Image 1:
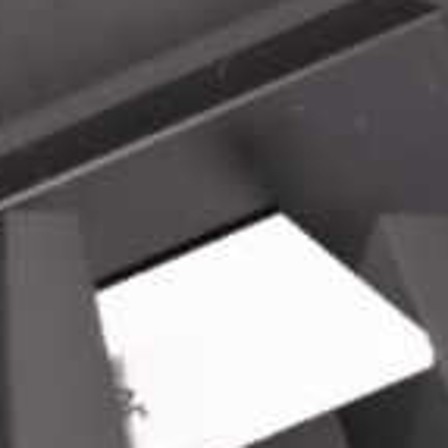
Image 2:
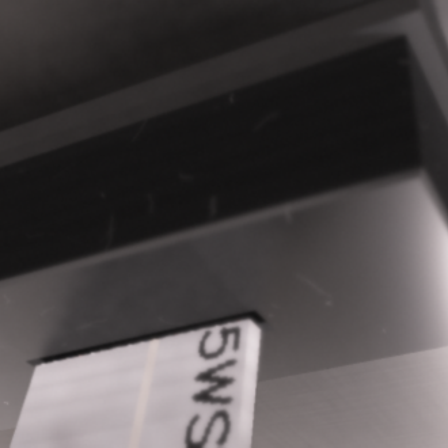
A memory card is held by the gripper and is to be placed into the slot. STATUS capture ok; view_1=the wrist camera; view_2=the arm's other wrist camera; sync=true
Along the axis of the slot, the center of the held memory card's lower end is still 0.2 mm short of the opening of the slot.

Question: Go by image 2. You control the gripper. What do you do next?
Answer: It's lined up and straight, so slide it straight in.

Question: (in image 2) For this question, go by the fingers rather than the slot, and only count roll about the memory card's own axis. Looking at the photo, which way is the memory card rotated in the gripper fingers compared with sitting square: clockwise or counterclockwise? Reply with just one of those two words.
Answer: counterclockwise

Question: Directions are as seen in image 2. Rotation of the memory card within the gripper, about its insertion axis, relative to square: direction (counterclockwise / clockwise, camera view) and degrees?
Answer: counterclockwise, 25°
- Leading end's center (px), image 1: [159, 279]
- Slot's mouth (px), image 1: [157, 276]
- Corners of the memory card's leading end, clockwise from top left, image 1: [30, 322], [279, 214], [288, 235], [40, 344]
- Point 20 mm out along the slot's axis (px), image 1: [219, 354]
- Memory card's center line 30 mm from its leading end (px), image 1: [260, 408]
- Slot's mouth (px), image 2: [145, 346]
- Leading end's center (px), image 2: [144, 346]
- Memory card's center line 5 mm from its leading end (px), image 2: [132, 400]
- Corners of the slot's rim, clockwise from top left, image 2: [34, 362], [252, 314], [266, 328], [52, 373]
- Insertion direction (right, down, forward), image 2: [0.01, -0.68, 0.73]
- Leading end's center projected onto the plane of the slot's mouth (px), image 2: [144, 345]
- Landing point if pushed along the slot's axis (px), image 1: [158, 278]
